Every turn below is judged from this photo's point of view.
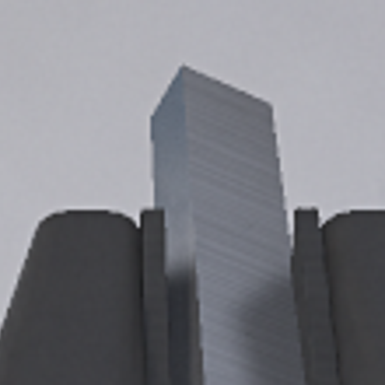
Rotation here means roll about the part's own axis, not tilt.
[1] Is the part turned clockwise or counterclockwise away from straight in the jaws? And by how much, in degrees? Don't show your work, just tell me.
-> clockwise, 26°
